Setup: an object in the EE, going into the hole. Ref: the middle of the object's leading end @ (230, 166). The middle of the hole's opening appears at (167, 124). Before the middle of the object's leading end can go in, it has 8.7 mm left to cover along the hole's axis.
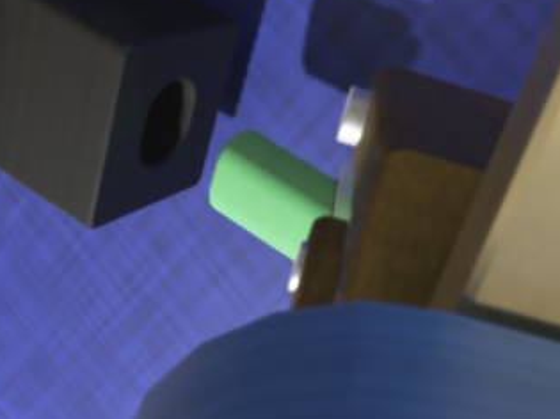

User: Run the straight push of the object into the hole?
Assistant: No. Move the object 0.5 mm up in the image and 3.0 mm toward the camera. Then slide it straight in.
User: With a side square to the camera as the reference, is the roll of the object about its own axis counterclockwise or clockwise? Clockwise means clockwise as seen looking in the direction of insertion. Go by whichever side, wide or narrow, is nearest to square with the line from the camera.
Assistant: counterclockwise
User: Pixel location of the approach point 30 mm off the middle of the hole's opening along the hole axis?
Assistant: (367, 243)
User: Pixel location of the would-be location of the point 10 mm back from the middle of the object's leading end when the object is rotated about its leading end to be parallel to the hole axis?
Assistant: (294, 204)
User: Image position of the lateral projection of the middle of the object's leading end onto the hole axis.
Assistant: (222, 156)
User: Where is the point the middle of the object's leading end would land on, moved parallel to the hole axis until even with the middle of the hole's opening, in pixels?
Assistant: (176, 134)
